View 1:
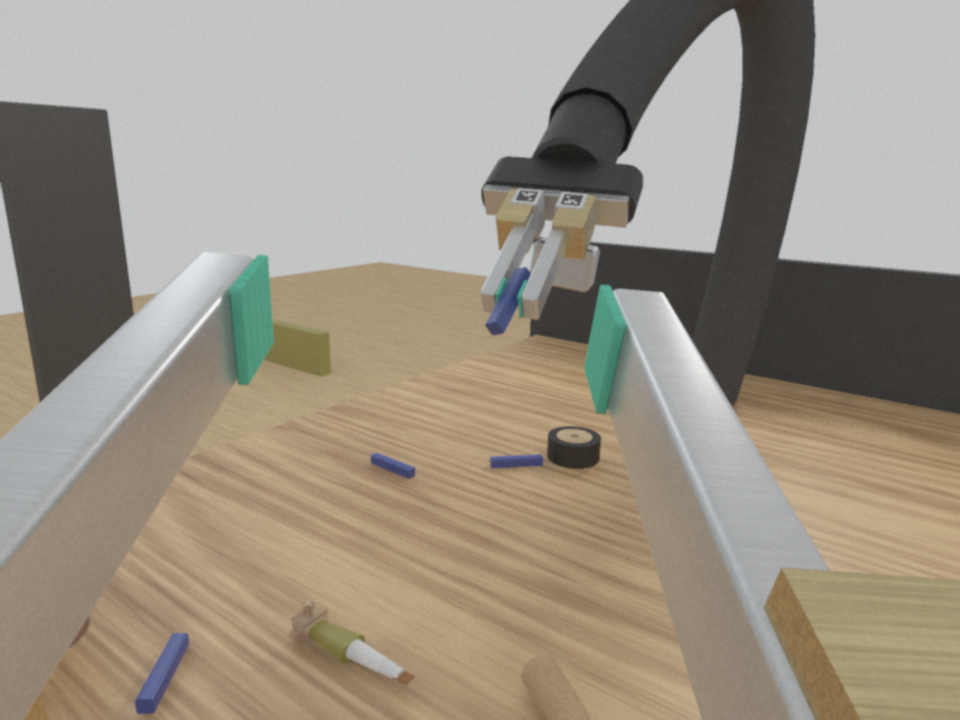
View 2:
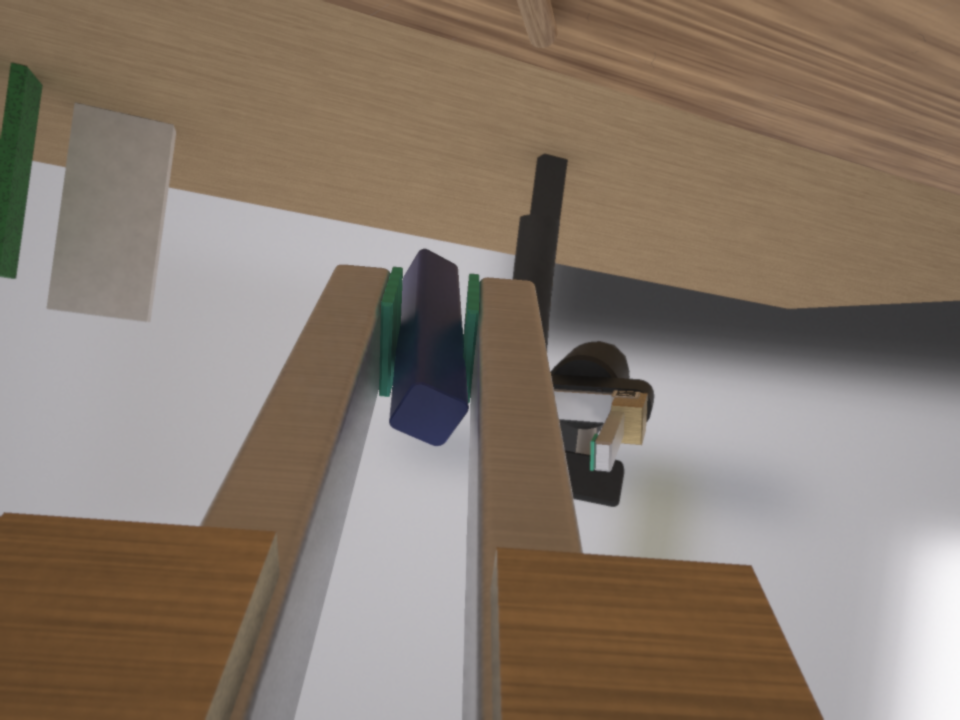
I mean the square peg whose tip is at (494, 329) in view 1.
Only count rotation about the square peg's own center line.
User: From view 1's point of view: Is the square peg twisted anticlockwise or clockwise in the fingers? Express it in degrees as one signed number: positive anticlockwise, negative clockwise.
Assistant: +26
